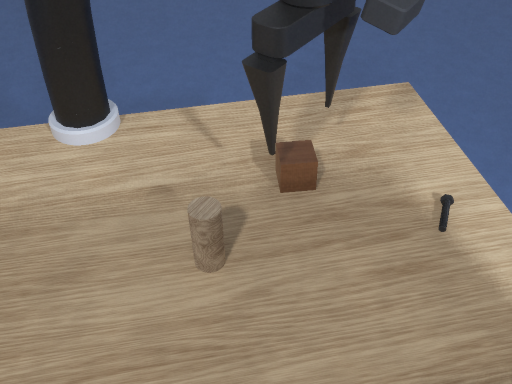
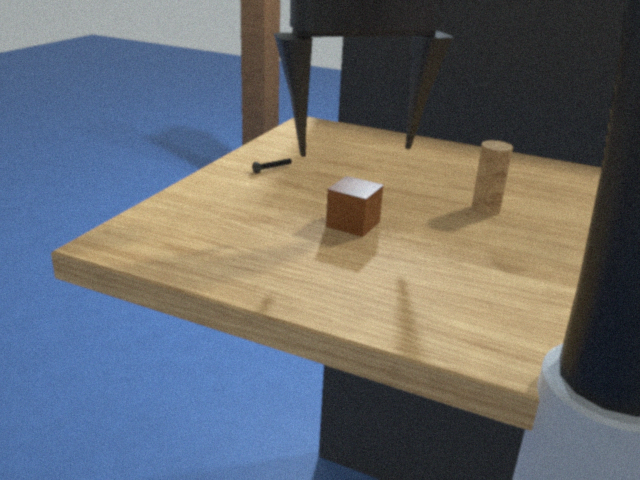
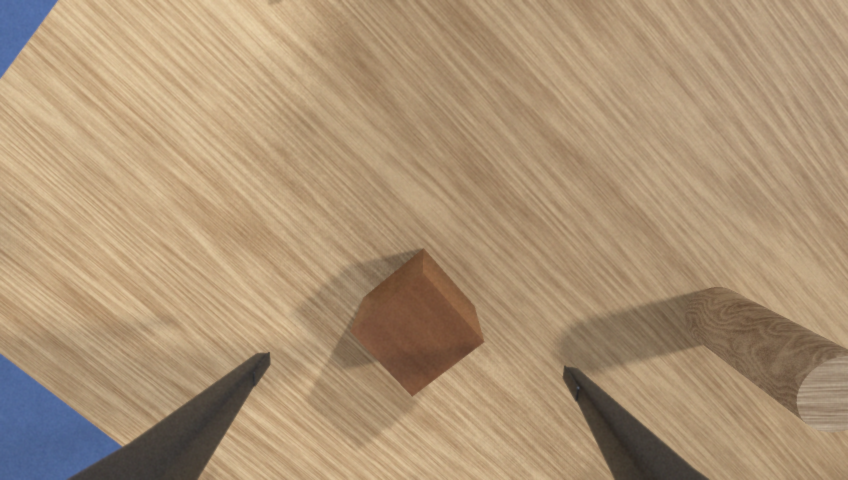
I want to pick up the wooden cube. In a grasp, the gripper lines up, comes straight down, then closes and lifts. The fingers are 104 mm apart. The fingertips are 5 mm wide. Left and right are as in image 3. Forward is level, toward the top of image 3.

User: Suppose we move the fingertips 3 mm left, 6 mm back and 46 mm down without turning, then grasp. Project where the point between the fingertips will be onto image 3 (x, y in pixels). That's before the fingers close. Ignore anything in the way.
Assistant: [413, 327]

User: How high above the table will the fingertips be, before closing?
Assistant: 29 mm

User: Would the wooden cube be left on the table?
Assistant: No

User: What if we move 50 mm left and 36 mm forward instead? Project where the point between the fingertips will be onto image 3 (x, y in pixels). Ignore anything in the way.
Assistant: [268, 268]

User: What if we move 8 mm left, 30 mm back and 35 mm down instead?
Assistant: [402, 386]

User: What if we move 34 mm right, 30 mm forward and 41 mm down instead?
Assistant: [498, 253]

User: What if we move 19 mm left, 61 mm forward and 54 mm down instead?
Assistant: [376, 177]
